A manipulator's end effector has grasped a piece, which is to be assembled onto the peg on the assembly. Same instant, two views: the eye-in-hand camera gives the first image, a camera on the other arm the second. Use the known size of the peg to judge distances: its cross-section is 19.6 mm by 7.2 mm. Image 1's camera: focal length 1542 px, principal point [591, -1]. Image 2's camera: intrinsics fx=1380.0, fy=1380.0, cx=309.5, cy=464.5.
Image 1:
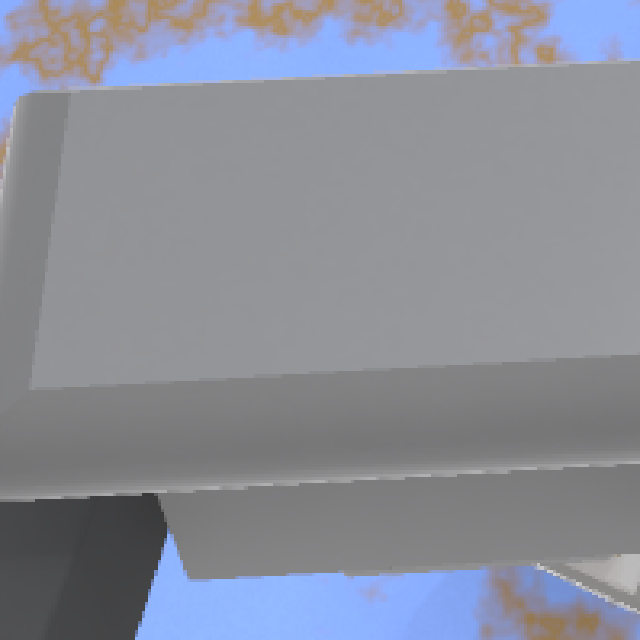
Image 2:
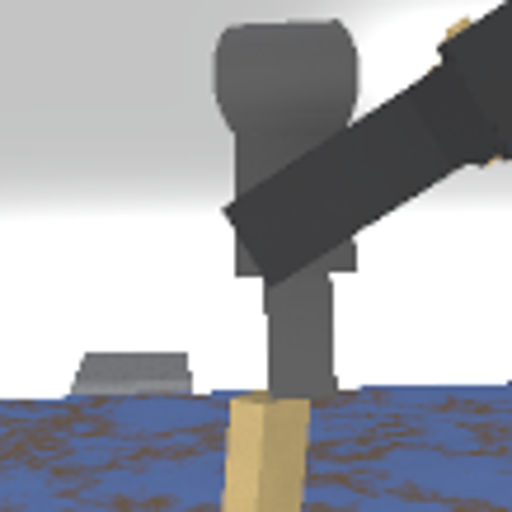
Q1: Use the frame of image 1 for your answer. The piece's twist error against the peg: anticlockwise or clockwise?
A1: The twist error is anticlockwise.
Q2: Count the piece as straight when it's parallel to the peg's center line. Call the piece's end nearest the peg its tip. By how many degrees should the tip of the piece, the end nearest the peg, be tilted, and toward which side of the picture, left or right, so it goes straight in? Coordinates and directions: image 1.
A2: 4° to the right
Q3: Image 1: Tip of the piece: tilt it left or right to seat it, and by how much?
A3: Right by 4°
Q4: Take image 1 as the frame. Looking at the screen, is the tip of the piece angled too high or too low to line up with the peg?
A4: Too low
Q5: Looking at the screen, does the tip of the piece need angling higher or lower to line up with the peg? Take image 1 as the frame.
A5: Higher
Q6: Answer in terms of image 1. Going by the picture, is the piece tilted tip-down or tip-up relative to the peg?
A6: tip-down
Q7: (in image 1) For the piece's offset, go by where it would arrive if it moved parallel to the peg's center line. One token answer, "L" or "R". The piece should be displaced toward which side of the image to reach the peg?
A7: R
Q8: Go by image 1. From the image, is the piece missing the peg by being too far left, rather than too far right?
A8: Yes
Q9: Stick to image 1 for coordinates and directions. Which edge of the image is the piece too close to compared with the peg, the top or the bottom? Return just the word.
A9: bottom
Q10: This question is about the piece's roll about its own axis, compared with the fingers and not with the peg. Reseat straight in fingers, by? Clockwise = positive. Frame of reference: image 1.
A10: +3°
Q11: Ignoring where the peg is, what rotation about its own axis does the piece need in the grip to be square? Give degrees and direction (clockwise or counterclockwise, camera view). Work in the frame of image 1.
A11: 3° clockwise
